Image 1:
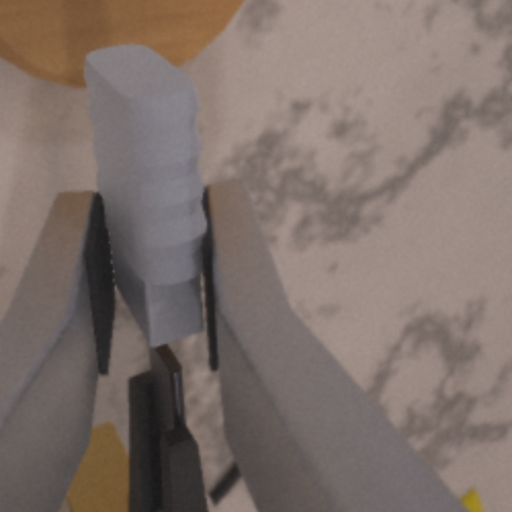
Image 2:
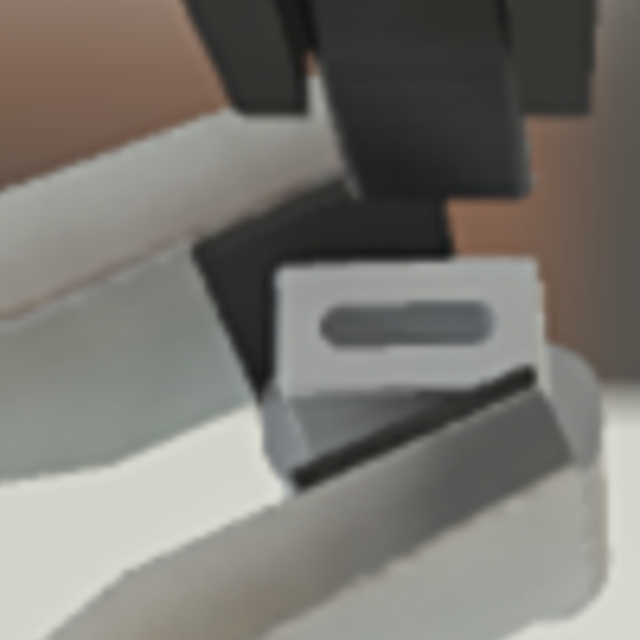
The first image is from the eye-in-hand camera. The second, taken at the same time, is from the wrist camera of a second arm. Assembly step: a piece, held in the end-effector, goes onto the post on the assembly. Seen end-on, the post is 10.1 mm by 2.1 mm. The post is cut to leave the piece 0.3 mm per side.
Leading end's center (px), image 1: [157, 306]
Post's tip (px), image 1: [163, 350]
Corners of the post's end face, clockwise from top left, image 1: [145, 333], [157, 329], [184, 369], [170, 374]
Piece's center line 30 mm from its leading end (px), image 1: [139, 114]
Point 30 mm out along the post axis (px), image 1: [148, 175]
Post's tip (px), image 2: [440, 182]
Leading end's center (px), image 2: [408, 324]
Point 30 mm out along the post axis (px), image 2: [490, 448]
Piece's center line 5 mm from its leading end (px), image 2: [418, 368]
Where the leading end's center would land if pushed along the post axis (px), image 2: [380, 213]
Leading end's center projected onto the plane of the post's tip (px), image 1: [162, 368]
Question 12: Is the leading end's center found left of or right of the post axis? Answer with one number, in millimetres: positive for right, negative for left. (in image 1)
0
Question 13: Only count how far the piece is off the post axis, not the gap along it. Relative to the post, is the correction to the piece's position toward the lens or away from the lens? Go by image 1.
Away from the lens
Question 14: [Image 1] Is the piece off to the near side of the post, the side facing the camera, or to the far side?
near
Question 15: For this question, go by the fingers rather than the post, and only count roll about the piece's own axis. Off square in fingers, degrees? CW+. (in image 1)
-22°
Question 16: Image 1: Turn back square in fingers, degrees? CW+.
+22°
